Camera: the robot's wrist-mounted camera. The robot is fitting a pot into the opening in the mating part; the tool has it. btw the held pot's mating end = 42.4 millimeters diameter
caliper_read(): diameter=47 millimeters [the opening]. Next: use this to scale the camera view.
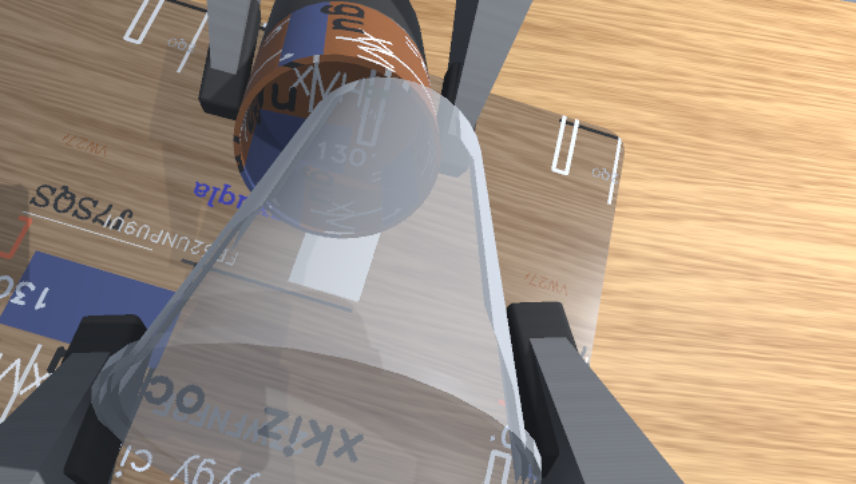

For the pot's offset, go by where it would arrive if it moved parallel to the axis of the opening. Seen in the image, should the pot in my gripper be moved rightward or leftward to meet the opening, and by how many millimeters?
Leftward, 12.2 mm
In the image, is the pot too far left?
No
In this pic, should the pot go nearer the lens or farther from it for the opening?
Farther
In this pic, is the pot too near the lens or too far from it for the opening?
Too near
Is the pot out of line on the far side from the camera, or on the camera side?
On the camera side, 2.4 mm.
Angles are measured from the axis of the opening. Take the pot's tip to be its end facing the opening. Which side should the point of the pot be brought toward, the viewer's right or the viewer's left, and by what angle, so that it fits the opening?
The viewer's left, 10°
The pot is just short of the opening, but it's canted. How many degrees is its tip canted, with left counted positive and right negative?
-10°
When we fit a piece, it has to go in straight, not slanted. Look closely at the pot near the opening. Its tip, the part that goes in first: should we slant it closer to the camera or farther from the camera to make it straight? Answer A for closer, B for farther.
B
